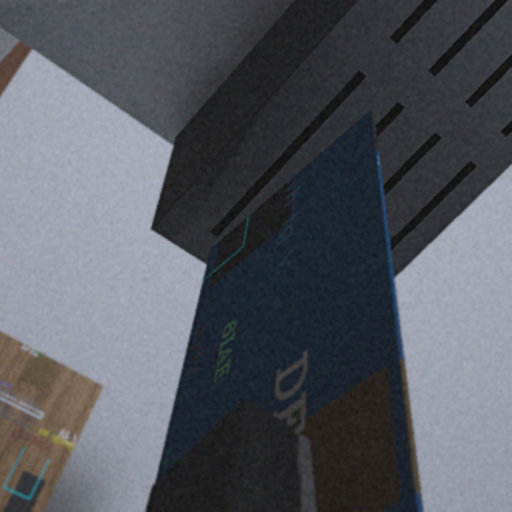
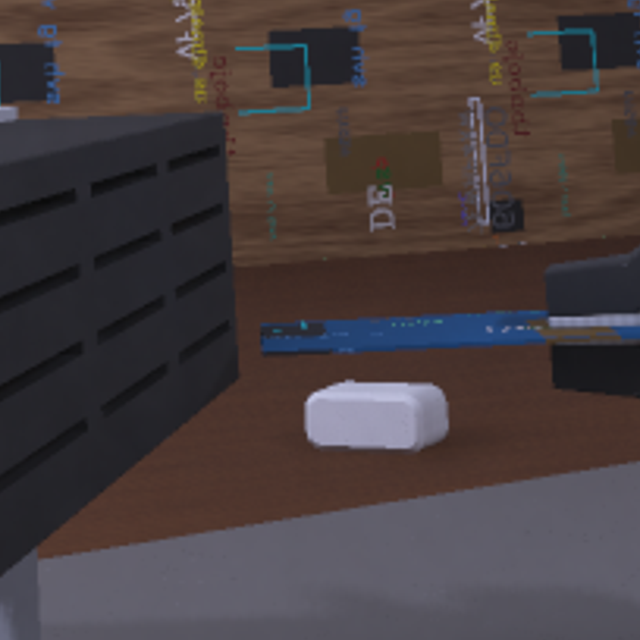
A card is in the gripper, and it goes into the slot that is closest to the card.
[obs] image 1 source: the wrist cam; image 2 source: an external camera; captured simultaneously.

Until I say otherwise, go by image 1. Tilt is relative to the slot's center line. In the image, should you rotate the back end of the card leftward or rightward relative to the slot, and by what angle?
Rightward, 7°

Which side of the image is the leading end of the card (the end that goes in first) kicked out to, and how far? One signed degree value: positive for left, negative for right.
-7°

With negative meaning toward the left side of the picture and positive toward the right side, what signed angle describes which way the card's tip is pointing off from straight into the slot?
+7°

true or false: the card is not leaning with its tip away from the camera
true

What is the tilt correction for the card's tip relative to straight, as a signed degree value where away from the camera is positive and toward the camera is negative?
+8°
